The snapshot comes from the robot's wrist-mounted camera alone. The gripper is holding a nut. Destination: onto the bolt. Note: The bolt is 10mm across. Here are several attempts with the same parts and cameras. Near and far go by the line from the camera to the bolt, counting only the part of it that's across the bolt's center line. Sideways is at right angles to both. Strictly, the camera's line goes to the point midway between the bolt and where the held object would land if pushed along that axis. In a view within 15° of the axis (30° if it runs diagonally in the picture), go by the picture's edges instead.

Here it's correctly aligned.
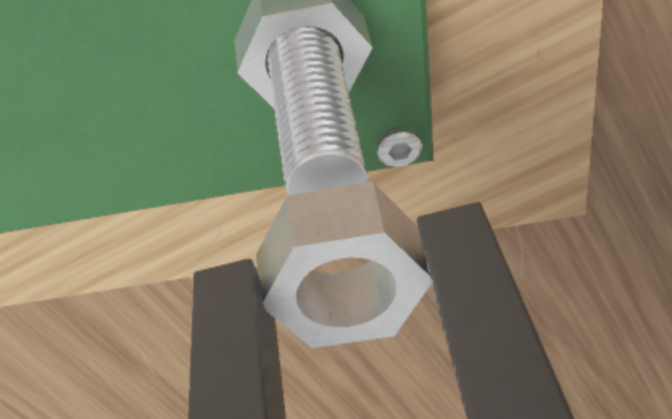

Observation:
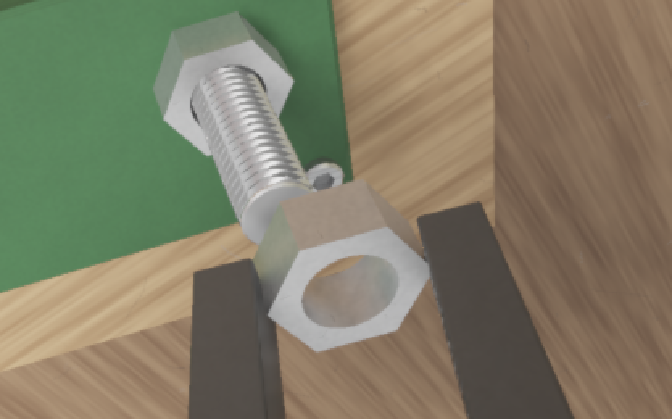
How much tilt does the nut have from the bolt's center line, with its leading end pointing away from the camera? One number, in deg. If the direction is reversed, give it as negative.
-1
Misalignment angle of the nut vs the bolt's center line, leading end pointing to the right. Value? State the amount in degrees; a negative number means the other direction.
+2
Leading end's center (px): (328, 241)
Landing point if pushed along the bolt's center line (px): (311, 207)
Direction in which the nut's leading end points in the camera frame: [-0.16, -0.67, 0.73]
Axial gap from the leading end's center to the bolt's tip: 7 mm

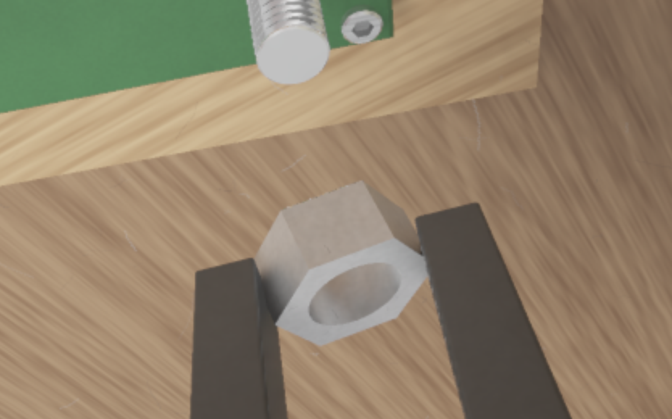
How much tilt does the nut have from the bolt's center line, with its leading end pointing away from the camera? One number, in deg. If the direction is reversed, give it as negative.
-6
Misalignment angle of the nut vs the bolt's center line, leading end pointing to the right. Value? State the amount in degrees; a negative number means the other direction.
-14
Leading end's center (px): (325, 236)
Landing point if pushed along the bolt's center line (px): (292, 57)
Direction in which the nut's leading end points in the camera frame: [-0.29, -0.77, 0.57]
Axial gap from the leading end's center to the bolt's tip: 32 mm

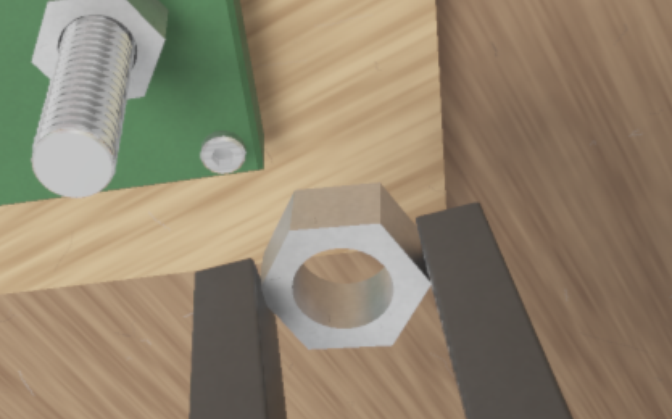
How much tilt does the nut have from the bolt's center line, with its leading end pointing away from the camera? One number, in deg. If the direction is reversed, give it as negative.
+5
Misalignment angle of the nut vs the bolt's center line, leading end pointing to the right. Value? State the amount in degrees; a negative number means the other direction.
+6
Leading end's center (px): (344, 245)
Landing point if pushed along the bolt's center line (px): (341, 215)
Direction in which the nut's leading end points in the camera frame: [0.17, -0.58, 0.79]
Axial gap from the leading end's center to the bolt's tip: 5 mm

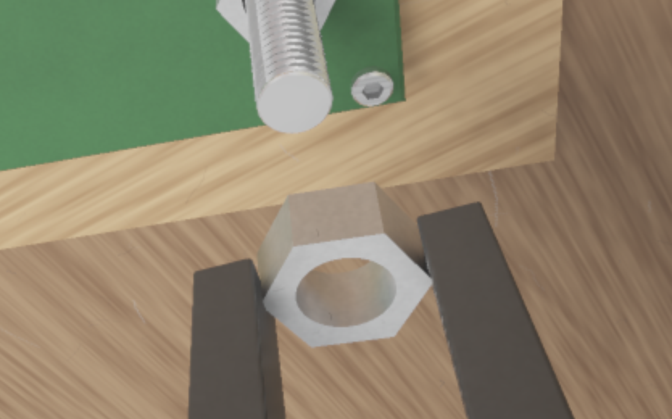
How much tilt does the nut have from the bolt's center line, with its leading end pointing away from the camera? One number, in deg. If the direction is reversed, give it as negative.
0
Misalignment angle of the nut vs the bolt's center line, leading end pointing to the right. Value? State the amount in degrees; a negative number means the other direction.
+1
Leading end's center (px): (337, 239)
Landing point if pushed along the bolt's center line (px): (316, 113)
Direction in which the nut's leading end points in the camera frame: [0.02, -0.71, 0.71]
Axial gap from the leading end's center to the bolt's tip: 24 mm

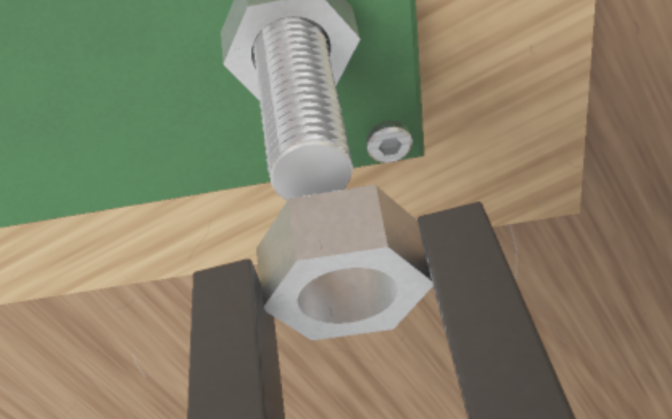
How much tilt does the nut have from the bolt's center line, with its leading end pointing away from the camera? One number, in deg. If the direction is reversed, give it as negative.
-11
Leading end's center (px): (337, 234)
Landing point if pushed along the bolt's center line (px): (328, 186)
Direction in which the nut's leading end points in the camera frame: [-0.03, -0.82, 0.57]
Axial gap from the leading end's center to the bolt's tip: 8 mm

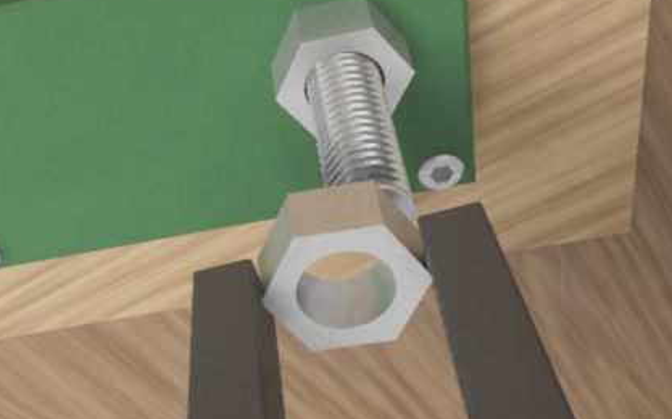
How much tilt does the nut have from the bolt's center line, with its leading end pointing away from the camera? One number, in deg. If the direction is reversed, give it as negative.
+7
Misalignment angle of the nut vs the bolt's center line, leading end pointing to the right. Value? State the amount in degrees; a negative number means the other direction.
0
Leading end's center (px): (338, 243)
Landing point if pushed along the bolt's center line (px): (334, 220)
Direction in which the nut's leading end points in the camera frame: [0.04, -0.62, 0.78]
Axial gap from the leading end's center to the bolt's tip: 4 mm

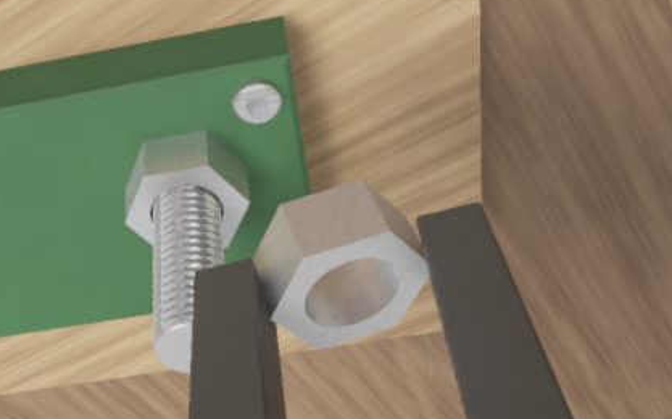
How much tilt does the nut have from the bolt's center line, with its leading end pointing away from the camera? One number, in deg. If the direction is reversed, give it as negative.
-4
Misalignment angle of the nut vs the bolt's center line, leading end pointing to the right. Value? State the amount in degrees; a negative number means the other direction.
-12
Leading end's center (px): (326, 239)
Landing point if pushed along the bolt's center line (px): (324, 227)
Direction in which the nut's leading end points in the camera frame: [-0.21, -0.71, 0.67]
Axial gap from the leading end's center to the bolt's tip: 2 mm
